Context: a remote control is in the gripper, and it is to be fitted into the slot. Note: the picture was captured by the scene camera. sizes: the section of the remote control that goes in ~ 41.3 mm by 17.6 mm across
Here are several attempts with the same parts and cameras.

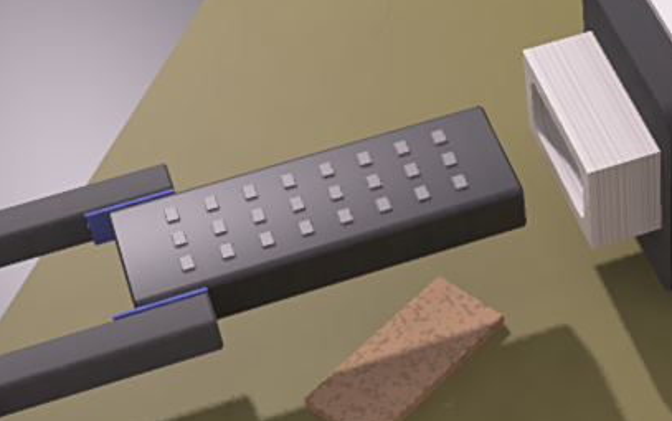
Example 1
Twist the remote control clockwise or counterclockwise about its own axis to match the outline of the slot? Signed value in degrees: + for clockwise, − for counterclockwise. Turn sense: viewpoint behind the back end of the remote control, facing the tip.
0

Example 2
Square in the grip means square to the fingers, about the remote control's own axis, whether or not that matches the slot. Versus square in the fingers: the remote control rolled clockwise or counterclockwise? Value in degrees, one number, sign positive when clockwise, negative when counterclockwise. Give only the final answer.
0

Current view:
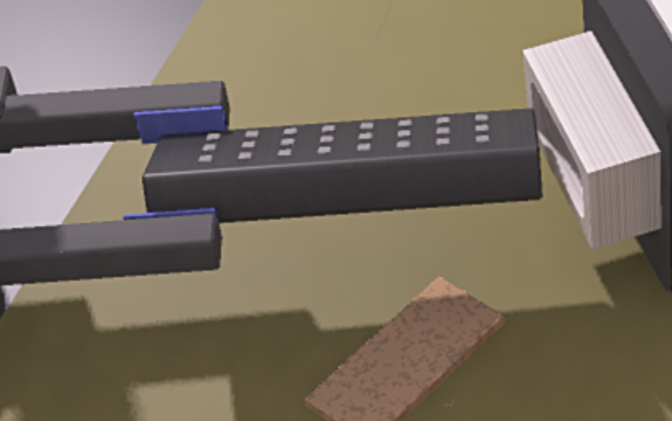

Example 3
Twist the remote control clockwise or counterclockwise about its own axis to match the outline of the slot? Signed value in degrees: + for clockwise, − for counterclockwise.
26

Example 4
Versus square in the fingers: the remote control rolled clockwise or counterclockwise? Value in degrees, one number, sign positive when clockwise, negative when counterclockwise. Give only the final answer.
-26

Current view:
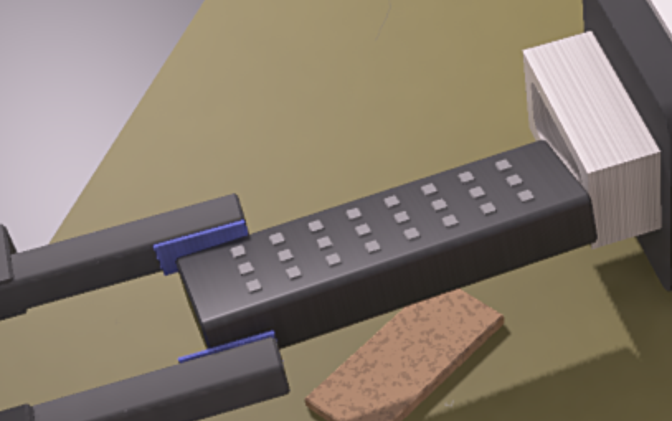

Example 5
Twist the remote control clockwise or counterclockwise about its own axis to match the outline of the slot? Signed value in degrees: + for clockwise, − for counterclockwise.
16

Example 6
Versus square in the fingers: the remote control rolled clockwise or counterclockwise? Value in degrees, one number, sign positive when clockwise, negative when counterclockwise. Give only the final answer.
-16

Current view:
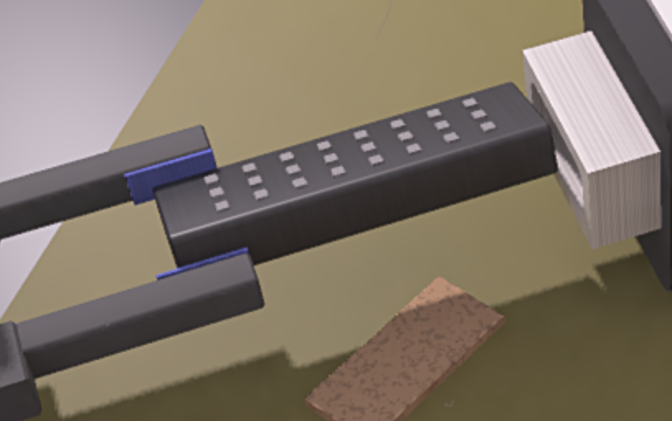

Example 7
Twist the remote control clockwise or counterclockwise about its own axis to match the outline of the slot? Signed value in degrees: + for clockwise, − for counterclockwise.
21

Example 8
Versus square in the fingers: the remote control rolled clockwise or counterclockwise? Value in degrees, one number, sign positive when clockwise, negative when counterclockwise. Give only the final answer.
-21

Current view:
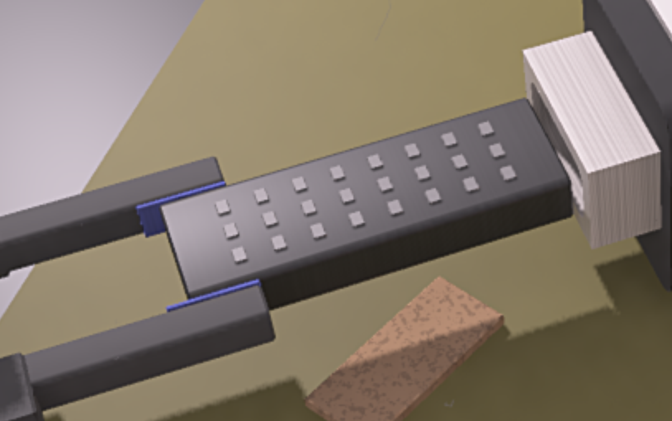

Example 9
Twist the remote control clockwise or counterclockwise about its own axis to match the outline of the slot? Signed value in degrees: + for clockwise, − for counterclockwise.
0

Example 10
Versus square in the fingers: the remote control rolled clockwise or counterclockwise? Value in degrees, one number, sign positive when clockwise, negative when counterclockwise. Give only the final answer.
0

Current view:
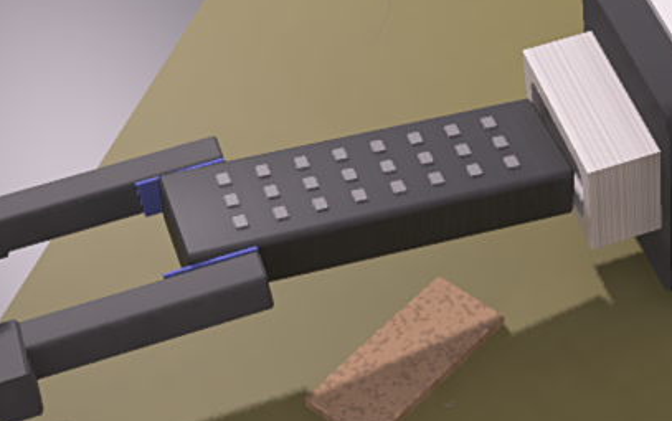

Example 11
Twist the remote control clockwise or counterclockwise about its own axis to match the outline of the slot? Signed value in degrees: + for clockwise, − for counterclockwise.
5

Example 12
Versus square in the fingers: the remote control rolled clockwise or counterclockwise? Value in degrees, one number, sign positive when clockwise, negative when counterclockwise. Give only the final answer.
0

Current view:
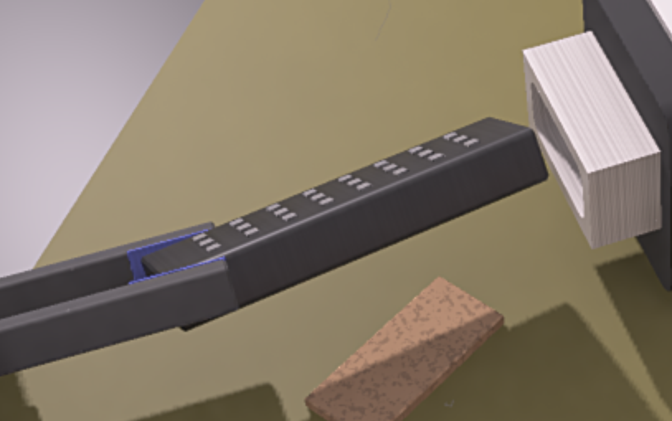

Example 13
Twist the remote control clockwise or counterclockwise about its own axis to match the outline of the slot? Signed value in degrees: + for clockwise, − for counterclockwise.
35

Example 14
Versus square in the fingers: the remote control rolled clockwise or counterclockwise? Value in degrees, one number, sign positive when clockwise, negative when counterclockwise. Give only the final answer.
0

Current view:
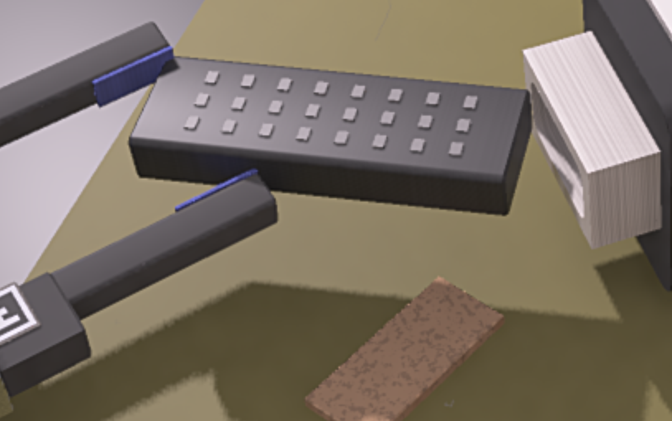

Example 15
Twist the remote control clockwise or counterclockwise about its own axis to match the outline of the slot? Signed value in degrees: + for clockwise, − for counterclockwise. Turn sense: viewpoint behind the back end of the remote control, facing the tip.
1

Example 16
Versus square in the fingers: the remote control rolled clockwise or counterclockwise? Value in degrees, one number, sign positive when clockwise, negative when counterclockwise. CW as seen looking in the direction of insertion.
-17
